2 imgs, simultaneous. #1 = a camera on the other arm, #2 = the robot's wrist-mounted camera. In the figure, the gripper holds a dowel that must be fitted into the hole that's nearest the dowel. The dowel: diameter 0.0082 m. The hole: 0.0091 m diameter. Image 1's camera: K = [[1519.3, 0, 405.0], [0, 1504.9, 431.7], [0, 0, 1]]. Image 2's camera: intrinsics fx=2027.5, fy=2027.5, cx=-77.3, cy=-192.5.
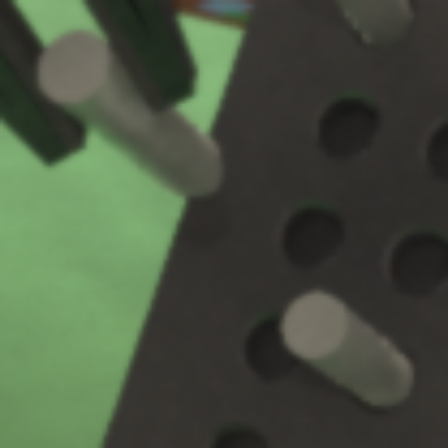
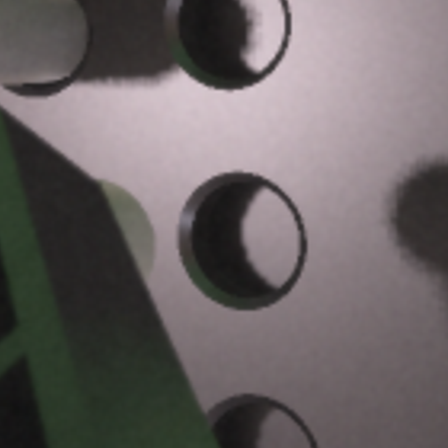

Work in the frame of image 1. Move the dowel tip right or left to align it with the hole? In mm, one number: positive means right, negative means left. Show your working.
Tip at (205, 179), hole at (309, 234)
Gap along the axis ≈ 28.5 mm
Pushed straight in, it lands at (286, 248)
Its miss has a component of 22.7 px left
Scale that way ≈ 6.63 px/mm
Offset = 22.7 / 6.63 = 3.4 mm
Answer: +3.4
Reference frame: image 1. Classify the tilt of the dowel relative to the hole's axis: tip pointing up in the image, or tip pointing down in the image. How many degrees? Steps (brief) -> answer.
Tip at (205, 179)
30 mm back along its center line: (92, 82)
If it were straight, that would be at (92, 82)
The difference has a component of 0.0 px down in the image
At about 8.7 px/mm, that's 0.0 / 8.7 = 0.0 mm
Its back end leans asin(0.0 / 30) = 0° that way
Answer: 0°
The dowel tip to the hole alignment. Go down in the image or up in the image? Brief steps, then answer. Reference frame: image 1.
Tip at (205, 179), hole at (309, 234)
Gap along the axis ≈ 28.5 mm
Pushed straight in, it lands at (286, 248)
Its miss has a component of 11.7 px down in the image
Scale that way ≈ 6.64 px/mm
Offset = 11.7 / 6.64 = 1.8 mm
Answer: Up
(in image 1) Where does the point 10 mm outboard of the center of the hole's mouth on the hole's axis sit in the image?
(284, 211)
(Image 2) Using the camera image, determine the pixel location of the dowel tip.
(126, 237)
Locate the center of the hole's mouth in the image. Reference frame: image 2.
(240, 240)
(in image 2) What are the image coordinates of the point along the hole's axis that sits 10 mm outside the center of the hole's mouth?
(194, 252)
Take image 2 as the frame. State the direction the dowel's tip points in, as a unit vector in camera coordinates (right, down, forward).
[0.48, 0.10, 0.87]
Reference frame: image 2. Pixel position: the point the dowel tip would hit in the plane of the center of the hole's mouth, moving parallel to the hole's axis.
(271, 204)
